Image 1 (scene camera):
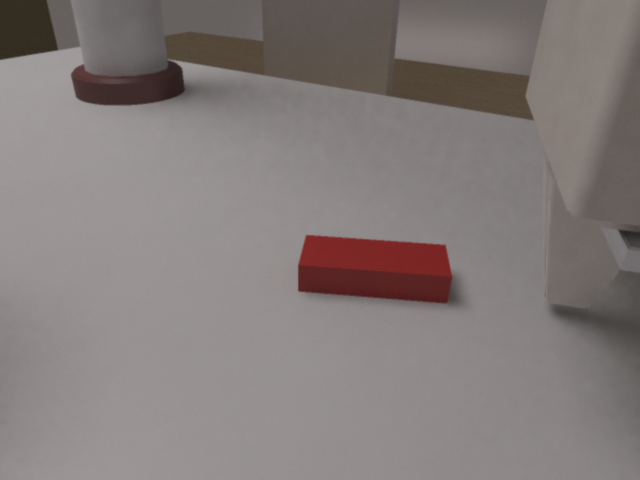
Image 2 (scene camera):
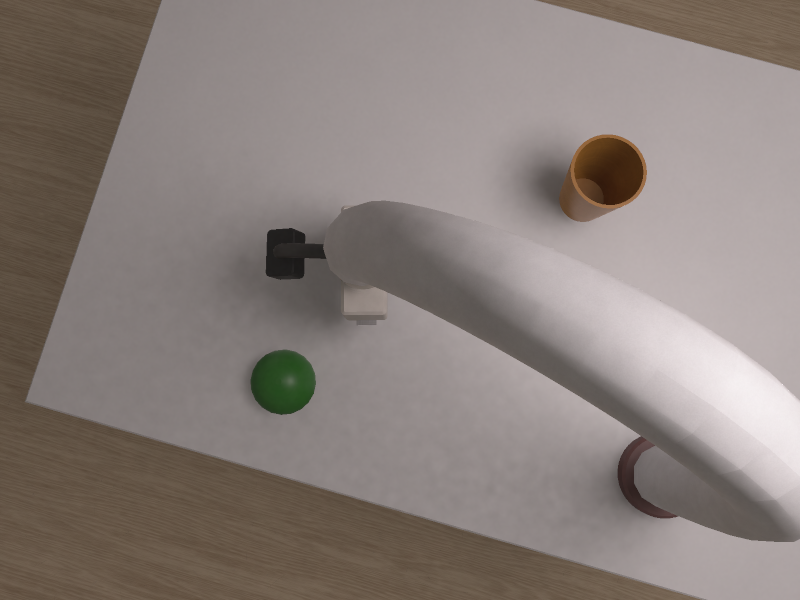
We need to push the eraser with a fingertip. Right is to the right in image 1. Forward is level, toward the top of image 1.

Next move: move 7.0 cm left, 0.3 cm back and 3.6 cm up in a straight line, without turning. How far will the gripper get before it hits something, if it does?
All the way
